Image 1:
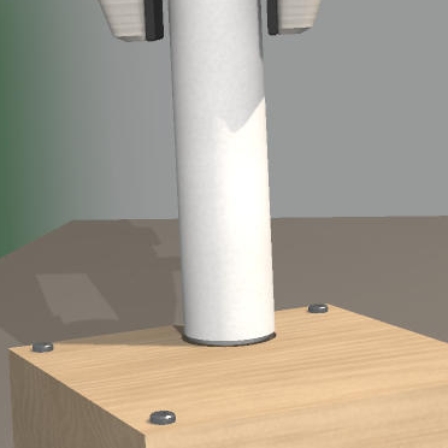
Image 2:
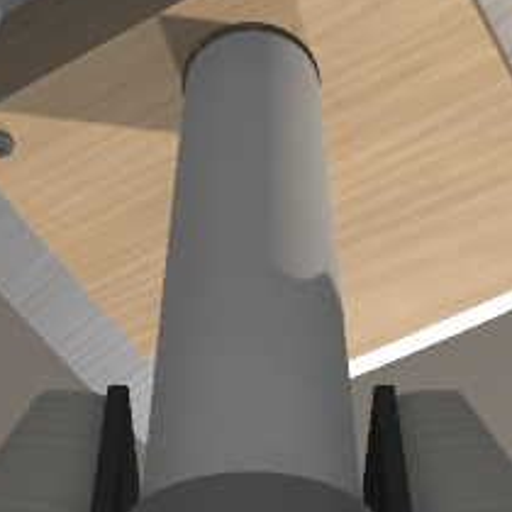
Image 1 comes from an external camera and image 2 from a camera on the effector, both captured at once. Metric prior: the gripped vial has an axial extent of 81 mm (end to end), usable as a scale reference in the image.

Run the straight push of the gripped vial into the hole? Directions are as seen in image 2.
Yes. It's lined up and straight, so push it straight in.
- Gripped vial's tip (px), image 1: (229, 335)
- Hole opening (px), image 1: (228, 336)
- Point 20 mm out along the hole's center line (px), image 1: (224, 237)
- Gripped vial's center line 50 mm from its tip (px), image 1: (218, 86)
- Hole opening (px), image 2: (250, 84)
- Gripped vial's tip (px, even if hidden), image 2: (252, 86)
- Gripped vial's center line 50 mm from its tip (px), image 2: (251, 343)
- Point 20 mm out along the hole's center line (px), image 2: (250, 166)
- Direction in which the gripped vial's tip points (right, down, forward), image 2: [0.00, -0.49, 0.87]
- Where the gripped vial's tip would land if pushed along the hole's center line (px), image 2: (252, 86)
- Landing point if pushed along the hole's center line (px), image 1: (229, 336)
